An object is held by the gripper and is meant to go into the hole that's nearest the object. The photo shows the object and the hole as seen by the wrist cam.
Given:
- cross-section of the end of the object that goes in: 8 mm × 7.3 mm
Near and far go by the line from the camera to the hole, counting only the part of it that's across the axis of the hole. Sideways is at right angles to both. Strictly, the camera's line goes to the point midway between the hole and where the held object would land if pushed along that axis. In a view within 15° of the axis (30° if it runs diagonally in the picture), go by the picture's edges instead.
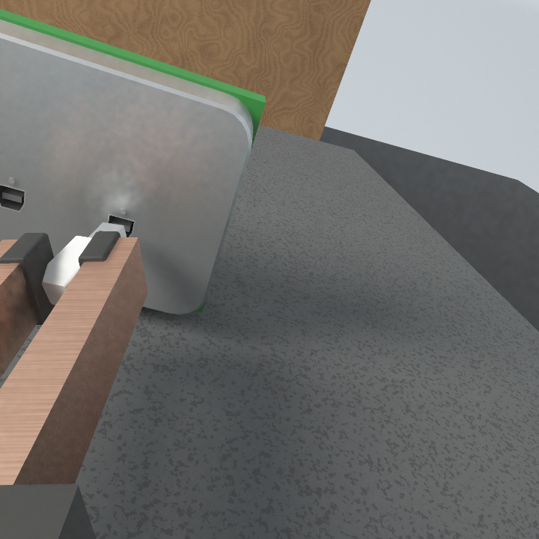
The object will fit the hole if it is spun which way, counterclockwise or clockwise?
clockwise

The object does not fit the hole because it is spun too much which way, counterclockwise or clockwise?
counterclockwise

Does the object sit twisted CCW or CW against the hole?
It sits twisted 19° CCW.

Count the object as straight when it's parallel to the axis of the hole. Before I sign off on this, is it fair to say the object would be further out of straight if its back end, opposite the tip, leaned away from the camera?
Yes

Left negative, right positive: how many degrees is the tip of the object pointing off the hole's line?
8°

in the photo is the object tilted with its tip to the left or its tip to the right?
right

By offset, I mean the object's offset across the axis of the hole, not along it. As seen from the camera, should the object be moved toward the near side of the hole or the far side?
far

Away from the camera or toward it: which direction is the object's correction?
Away from the camera.
